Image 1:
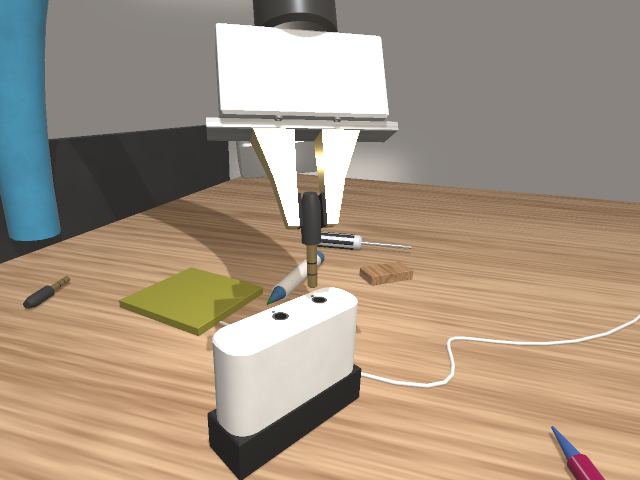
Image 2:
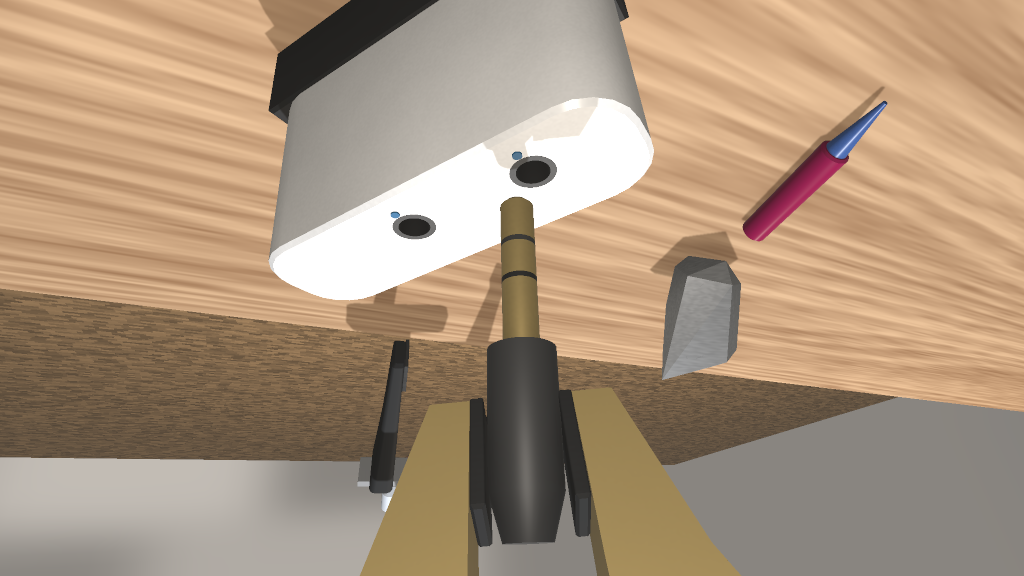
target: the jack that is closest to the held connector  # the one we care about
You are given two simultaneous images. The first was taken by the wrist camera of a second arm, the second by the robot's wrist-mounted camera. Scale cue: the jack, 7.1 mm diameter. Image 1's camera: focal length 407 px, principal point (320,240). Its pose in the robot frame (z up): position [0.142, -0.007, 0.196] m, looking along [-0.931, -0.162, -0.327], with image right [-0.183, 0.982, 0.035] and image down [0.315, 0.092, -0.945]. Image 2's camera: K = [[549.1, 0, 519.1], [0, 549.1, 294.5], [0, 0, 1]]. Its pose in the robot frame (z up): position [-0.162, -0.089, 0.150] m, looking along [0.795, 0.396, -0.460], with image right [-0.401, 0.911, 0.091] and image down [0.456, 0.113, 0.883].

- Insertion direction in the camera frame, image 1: [-0.03, 0.94, 0.33]
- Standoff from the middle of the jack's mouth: 8.8 mm

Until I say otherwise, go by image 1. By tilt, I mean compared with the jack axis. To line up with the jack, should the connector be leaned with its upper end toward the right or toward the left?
Its upper end should be leaned toward the right.

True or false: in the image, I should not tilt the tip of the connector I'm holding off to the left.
False
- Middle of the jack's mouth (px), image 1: (319,299)
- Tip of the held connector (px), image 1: (312,286)
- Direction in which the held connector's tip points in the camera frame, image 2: [-0.03, -0.90, 0.44]
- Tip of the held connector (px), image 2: (516,203)
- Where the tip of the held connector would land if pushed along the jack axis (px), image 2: (512,168)
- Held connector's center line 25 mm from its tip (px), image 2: (520,322)
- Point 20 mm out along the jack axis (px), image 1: (320,270)

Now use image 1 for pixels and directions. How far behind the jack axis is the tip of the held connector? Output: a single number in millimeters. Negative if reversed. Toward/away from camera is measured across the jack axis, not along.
+0.7
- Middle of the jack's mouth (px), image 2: (533,172)
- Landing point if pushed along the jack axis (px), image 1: (312,299)

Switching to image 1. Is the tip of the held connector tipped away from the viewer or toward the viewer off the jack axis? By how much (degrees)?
2 deg away

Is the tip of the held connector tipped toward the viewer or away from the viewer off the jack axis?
Away

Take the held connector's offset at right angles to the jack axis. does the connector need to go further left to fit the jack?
no

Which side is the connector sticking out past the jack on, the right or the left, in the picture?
left

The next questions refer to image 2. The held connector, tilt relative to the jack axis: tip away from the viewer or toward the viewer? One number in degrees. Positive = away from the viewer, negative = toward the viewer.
-1
